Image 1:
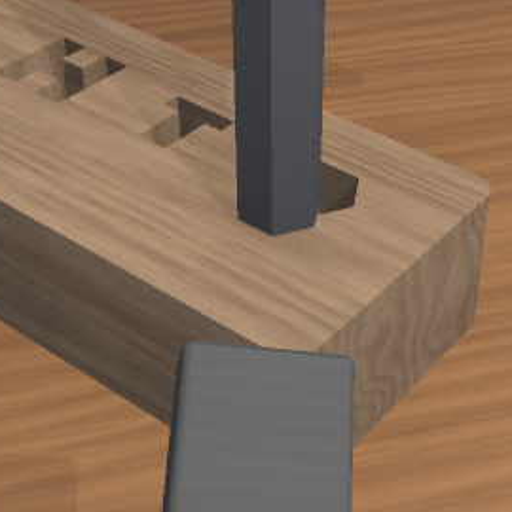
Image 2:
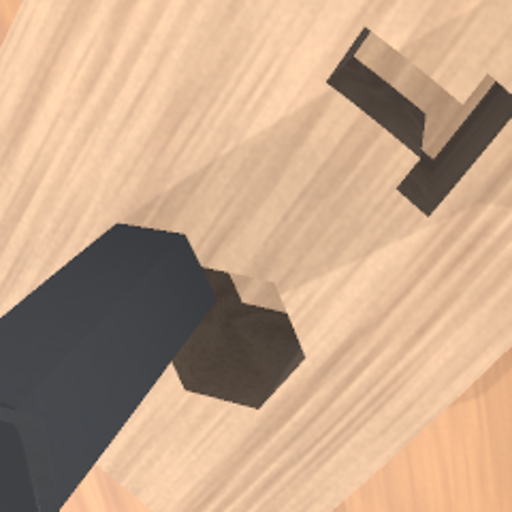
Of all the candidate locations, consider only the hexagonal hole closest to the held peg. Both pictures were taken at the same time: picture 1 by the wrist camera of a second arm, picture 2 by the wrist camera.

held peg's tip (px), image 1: (279, 209)
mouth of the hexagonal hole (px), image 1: (314, 188)
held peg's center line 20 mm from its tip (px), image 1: (279, 115)
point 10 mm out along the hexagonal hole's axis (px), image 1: (315, 143)
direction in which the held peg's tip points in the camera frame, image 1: [-0.06, 0.82, 0.57]
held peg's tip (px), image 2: (149, 285)
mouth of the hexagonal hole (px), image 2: (227, 338)
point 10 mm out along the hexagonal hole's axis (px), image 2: (204, 375)
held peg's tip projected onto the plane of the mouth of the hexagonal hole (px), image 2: (152, 281)
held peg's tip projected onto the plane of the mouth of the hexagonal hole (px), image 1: (279, 215)
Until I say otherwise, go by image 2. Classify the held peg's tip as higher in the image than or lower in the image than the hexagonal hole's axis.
higher
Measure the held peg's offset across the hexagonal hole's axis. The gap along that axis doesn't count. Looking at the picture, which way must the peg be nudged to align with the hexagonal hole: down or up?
Down
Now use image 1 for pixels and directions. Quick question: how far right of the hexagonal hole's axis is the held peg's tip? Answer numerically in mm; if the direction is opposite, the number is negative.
-6
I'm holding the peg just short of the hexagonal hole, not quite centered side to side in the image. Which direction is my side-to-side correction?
Rightward.
